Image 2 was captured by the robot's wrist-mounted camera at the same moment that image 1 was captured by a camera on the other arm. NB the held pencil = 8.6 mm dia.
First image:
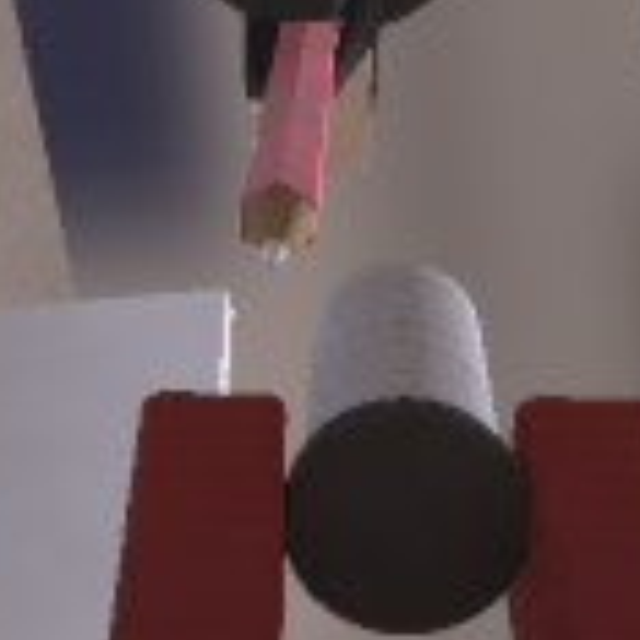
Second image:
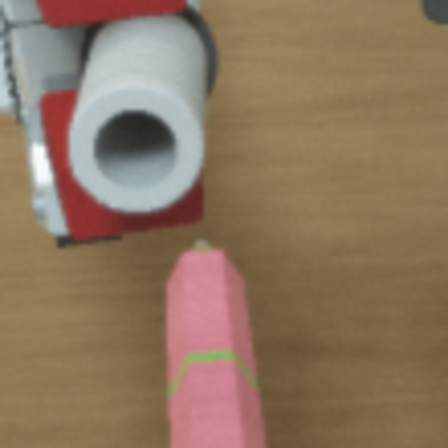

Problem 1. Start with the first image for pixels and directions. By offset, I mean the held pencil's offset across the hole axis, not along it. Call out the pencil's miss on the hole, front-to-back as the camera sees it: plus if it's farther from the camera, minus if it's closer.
-6.4 mm
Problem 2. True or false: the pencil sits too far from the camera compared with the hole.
False
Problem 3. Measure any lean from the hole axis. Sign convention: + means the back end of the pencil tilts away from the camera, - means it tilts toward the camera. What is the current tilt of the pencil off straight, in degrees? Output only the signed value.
-3
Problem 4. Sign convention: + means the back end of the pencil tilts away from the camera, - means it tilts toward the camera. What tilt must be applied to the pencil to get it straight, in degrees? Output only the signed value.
+3
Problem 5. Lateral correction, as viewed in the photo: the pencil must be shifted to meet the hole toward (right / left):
Right
